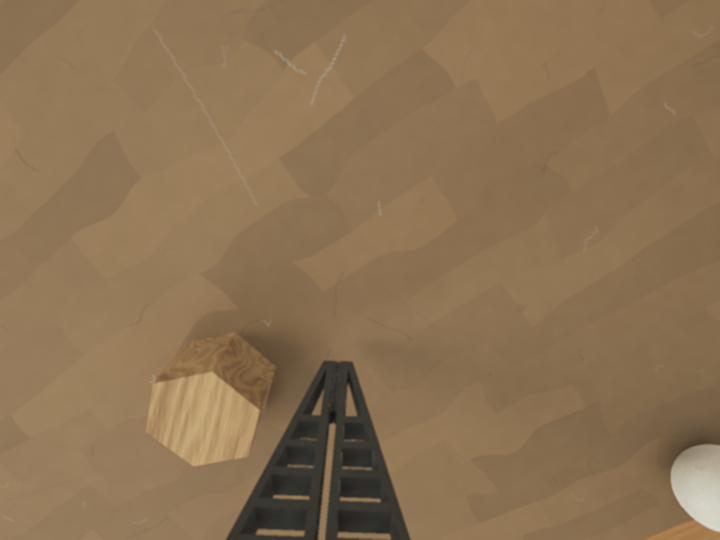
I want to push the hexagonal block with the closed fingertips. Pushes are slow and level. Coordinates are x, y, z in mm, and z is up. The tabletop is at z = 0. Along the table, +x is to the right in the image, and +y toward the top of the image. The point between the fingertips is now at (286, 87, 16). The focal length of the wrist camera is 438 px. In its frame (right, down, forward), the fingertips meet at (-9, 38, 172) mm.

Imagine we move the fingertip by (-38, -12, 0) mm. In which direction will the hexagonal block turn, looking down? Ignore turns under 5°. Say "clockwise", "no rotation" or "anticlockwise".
no rotation

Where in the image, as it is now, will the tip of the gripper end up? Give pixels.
(245, 390)

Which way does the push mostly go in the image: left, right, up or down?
left

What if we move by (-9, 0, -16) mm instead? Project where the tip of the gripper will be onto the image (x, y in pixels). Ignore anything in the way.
(319, 346)

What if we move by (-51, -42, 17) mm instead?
(209, 481)

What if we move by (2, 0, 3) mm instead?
(342, 371)

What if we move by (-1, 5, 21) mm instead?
(330, 389)
